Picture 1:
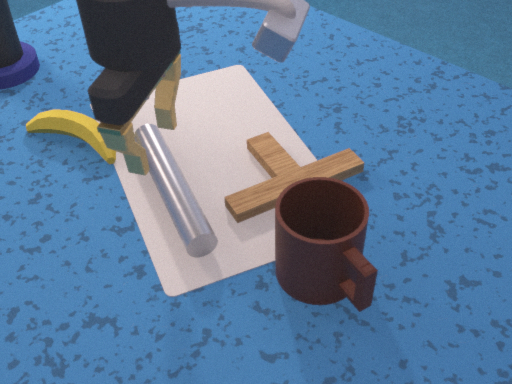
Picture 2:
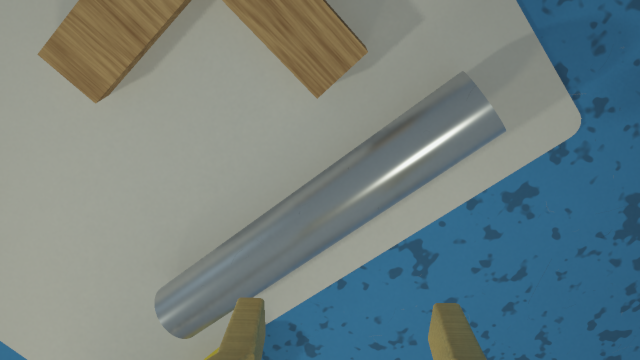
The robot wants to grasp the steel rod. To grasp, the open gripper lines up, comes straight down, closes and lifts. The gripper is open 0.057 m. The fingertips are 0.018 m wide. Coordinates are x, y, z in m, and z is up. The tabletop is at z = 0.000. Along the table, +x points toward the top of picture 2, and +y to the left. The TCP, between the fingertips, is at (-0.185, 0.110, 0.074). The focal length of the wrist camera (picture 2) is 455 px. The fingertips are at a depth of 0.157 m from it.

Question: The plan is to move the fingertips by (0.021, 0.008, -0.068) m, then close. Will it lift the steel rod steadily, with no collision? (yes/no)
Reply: no

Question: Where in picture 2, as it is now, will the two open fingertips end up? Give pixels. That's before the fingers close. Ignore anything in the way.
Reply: (264, 177) and (388, 181)

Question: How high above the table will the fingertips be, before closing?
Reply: 0.006 m

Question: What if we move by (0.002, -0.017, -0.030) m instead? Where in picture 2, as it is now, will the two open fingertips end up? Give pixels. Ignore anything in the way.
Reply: (316, 261) and (458, 265)

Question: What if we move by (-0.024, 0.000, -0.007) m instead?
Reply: (270, 353) and (420, 357)

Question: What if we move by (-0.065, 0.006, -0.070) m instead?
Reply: (277, 318) and (381, 321)
